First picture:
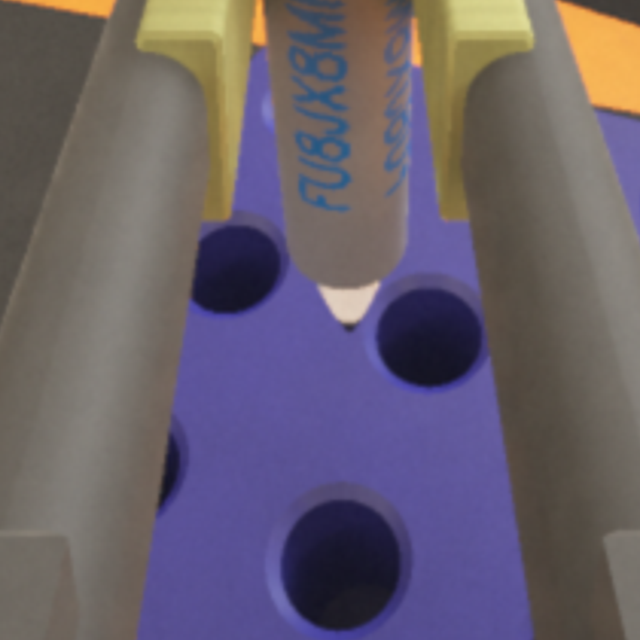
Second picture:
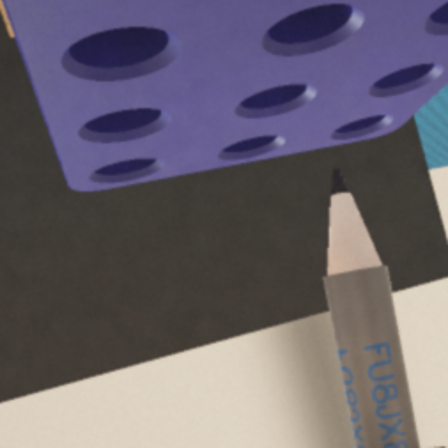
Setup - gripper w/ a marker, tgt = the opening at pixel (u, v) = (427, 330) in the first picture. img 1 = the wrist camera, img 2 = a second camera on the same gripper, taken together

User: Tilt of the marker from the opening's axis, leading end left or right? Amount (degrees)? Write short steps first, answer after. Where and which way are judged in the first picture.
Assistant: Leading end at [349, 327]
50 mm back along its center line: [342, 138]
If it were straight, that would be at [307, 139]
The difference has a component of 35.1 px right
At about 7.76 px/mm, that's 35.1 / 7.76 = 4.5 mm
Its tail end leans asin(4.5 / 50) = 5° that way, so its leading end points left
Final answer: left, 5°

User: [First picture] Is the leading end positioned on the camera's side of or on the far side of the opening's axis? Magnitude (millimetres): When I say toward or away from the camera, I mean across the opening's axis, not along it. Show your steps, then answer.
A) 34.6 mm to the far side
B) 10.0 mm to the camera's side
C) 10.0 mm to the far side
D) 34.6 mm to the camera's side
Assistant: The first picture: leading end at [349, 327], opening at [427, 330]
The second picture: leading end at [335, 169], opening at [276, 102]
Let g be the gap along the axis, d the offset away from the first picture's camera, and s the offset to the right in the first picture
s ≈ -12.9 mm
In the first picture it looks 1.7 mm out along the axis: 0.46 g + 0.89 d + 0.06 s = 1.7
In the second picture it looks 19.6 mm out along the axis: 0.95 g + 0.3 d + 0.07 s = 19.6
Solving: g = 24.7 mm, d = -10.0 mm
Final answer: B

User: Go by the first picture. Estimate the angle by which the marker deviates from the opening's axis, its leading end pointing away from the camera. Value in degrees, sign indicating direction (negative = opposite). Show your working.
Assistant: Leading end at [349, 327]
50 mm back along its center line: [342, 138]
If it were straight, that would be at [307, 139]
The difference has a component of 3.9 px towards the camera
At about 6.28 px/mm, that's 3.9 / 6.28 = 0.6 mm
Its tail end leans asin(0.6 / 50) = 1° that way, so its leading end points away from the camera
Final answer: 1
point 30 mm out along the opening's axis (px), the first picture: [416, 241]
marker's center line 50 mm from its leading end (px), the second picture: [370, 356]
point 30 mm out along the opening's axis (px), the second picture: [306, 207]
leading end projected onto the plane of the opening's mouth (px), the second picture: [309, 76]
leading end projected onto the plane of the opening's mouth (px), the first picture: [365, 397]

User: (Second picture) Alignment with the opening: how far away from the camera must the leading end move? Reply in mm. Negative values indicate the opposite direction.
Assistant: 12.5

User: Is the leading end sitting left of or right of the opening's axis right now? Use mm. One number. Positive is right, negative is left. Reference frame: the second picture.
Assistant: 10.6
